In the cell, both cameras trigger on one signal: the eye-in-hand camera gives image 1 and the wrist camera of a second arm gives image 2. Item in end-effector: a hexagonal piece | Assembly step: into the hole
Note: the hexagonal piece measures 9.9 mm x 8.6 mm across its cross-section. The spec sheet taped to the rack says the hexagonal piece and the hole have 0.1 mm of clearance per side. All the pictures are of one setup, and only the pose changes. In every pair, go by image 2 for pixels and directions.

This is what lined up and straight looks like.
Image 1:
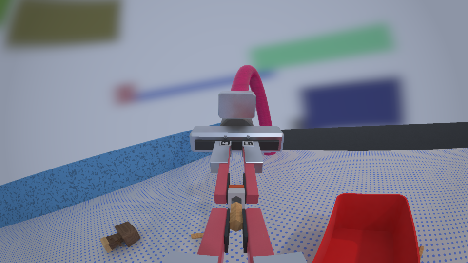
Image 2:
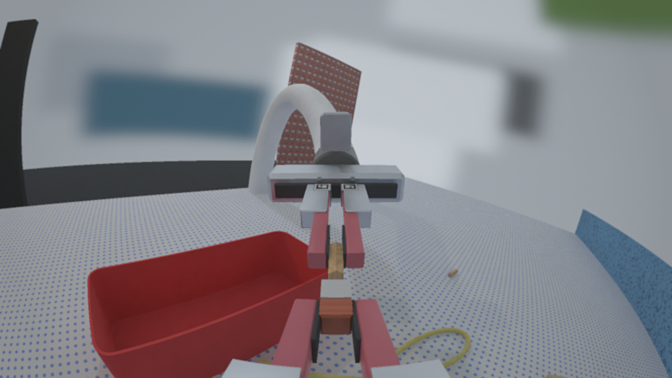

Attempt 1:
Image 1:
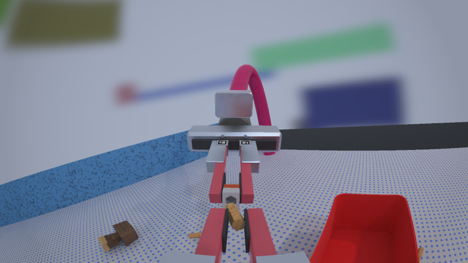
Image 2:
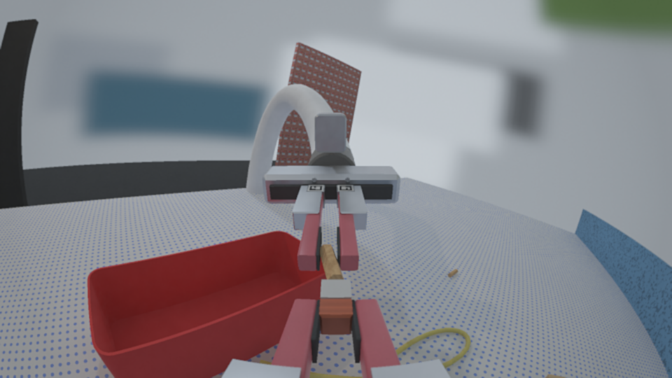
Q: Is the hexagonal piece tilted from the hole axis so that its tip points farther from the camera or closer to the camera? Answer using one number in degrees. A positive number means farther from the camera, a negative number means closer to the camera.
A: 3

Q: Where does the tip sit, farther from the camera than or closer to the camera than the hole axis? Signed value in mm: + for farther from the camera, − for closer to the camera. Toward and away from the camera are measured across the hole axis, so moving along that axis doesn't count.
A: 1.6

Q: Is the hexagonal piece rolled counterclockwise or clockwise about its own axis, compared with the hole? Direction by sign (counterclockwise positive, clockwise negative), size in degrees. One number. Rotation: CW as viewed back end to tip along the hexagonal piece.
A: -21

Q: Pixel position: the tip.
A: (335, 280)

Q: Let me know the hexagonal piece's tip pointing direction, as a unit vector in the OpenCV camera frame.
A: [0.22, 0.40, -0.89]

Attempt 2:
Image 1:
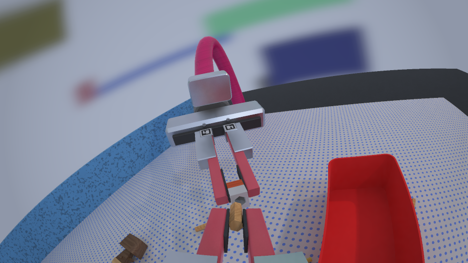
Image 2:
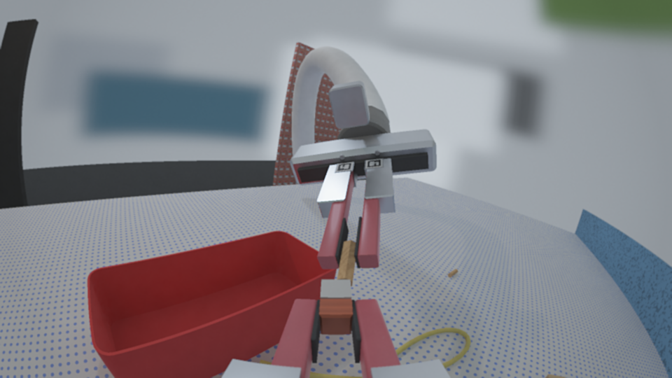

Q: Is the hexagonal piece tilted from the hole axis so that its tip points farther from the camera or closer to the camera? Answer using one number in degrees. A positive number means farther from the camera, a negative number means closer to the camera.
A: 12

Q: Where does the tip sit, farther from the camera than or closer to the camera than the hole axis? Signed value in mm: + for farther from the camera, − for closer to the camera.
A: 0.3

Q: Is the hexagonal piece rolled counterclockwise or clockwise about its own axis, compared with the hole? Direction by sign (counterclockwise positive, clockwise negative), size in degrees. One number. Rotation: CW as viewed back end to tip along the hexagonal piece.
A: 1

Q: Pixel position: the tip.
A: (344, 283)

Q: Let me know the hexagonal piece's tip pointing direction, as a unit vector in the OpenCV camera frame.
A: [-0.15, 0.56, -0.82]

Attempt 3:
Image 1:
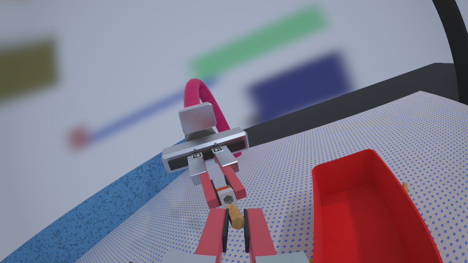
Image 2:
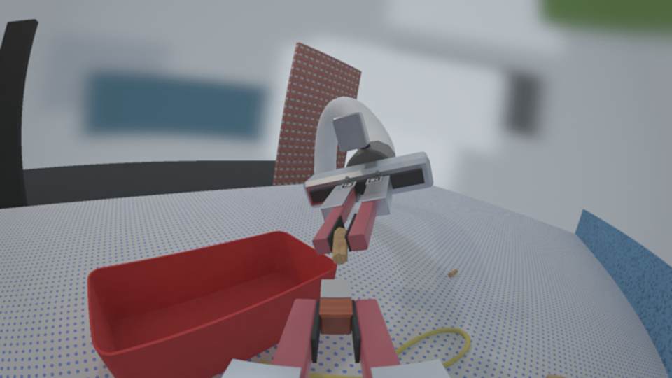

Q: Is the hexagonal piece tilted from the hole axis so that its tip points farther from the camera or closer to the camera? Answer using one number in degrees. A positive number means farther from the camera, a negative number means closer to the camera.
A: 2

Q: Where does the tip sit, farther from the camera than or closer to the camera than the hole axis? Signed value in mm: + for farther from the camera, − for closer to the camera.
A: -1.5

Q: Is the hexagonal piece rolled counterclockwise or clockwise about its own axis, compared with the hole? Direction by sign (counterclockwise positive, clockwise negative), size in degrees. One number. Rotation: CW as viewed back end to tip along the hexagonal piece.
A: -17

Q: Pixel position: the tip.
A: (339, 259)

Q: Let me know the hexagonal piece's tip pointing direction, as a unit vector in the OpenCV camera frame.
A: [-0.04, 0.41, -0.91]

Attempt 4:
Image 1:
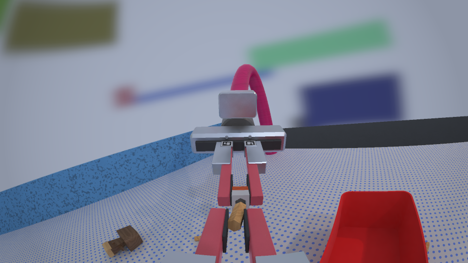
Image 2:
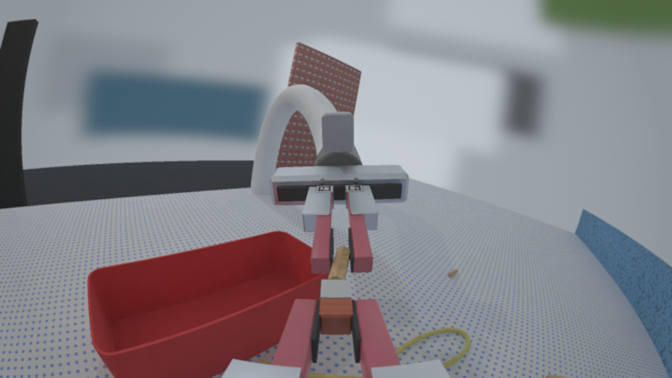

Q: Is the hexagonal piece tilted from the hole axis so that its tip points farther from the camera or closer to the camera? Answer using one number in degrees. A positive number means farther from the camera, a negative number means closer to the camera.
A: 0

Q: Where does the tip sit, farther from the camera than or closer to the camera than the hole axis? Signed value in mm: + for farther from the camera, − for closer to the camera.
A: 0.0

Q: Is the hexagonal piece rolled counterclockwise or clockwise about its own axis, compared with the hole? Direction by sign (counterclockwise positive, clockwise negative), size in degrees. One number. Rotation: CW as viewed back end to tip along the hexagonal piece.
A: -1

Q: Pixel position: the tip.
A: (336, 282)

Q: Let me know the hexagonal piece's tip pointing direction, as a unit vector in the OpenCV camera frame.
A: [-0.17, 0.36, -0.92]

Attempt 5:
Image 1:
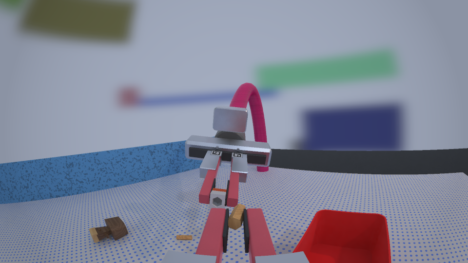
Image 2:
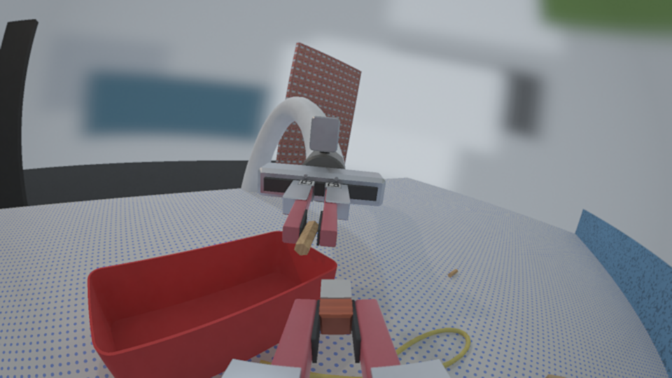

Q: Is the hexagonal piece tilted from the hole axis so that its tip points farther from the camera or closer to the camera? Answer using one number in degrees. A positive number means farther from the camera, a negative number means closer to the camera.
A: 1

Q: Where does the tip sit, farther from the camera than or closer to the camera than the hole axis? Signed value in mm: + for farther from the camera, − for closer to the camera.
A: -3.6

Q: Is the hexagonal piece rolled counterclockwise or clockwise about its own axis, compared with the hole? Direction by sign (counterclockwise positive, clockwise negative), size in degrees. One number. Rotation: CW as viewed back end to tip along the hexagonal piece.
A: 17

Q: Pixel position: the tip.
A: (301, 249)

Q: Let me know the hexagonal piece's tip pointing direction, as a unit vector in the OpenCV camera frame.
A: [-0.17, 0.37, -0.91]
